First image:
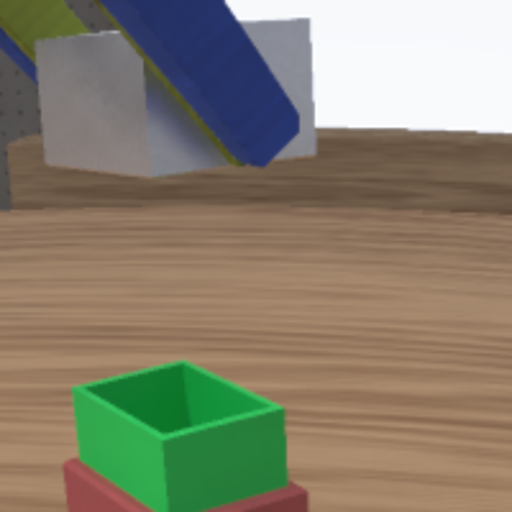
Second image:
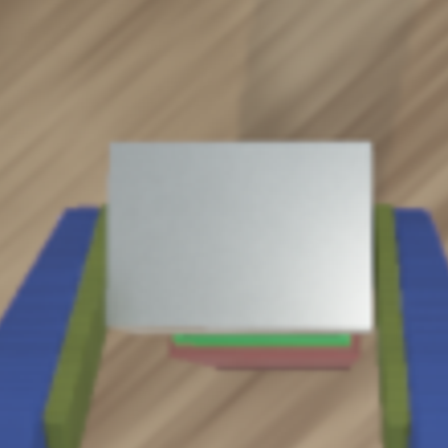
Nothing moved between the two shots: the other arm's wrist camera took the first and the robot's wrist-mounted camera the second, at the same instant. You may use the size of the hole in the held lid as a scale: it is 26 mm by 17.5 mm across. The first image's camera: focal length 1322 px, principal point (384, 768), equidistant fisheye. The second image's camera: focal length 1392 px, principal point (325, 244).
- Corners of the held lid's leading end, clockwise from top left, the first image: (45, 166), (192, 143), (316, 156), (152, 180)
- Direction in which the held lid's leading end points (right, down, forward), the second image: [0.05, 0.11, 0.99]
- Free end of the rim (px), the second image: (262, 284)
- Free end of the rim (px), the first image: (173, 396)
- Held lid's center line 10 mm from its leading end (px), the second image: (243, 240)
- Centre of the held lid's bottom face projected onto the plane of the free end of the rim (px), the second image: (263, 270)
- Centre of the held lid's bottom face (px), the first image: (174, 159)
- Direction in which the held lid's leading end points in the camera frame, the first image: [0.03, 0.84, 0.55]
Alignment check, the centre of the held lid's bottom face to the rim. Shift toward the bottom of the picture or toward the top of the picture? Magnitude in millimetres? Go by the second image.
Down, 2 mm
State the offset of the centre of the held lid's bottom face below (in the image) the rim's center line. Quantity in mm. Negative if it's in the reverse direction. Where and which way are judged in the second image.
-2
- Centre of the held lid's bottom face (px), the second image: (252, 249)
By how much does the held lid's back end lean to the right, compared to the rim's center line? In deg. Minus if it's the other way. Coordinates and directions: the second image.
-3
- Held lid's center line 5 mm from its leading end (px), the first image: (171, 117)
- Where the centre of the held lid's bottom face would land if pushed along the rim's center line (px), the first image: (188, 393)
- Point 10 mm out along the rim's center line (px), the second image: (258, 278)
